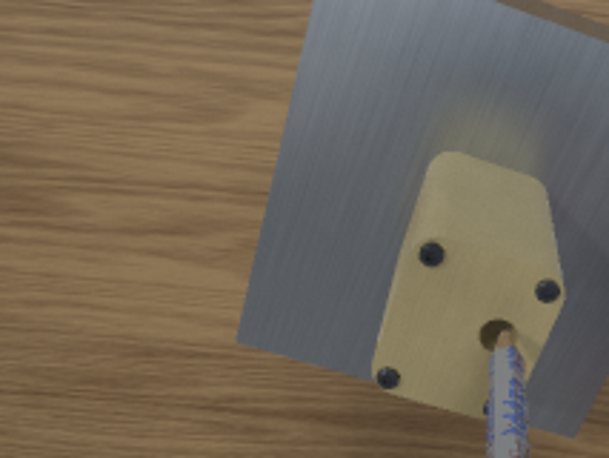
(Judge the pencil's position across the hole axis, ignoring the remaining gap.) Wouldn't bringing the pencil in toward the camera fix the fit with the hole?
No
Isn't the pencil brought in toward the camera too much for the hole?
Yes
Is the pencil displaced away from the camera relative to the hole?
No
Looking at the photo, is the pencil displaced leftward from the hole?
No
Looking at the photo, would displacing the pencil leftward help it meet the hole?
Yes
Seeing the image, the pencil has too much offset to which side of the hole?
The right
